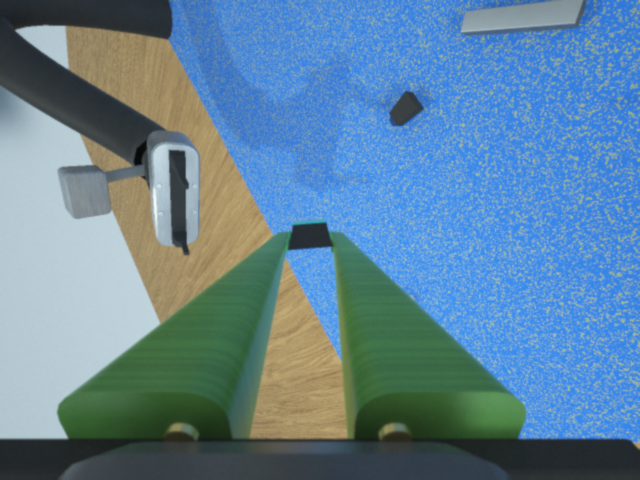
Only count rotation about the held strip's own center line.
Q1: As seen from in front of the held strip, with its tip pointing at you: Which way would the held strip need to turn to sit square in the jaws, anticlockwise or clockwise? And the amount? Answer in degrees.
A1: Anticlockwise, 4 degrees
